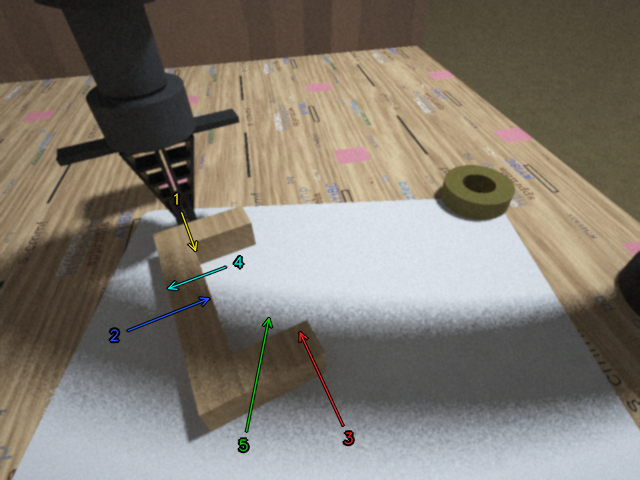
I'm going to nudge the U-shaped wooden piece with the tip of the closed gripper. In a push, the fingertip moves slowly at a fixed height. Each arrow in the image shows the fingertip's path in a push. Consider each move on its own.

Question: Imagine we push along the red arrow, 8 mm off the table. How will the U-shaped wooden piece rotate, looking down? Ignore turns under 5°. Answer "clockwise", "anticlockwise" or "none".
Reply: anticlockwise

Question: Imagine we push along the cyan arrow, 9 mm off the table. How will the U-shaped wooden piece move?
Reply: It slides, and turns counterclockwise by about 20° (seen from above).

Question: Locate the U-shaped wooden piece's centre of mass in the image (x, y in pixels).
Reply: (215, 300)

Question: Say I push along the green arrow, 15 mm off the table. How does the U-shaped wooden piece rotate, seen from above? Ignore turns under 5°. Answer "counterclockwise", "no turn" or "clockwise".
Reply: counterclockwise
